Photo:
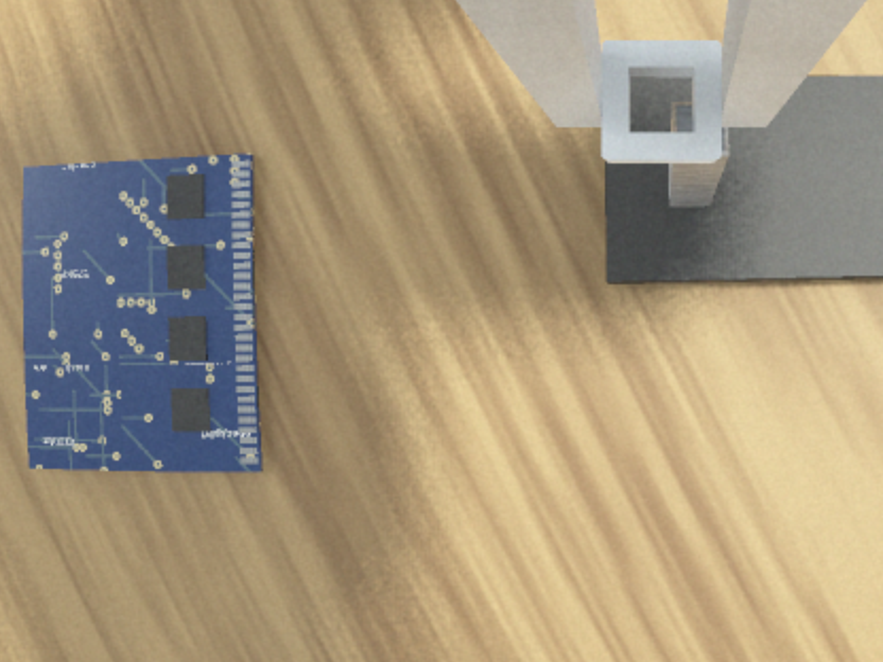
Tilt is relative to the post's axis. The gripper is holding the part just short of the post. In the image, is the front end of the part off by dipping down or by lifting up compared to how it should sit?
up
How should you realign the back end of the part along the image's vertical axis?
Tilt it up
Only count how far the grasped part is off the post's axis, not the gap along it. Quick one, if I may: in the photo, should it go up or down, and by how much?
Down, 2.0 mm
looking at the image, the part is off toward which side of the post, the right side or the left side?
the left side
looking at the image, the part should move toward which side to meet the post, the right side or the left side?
the right side
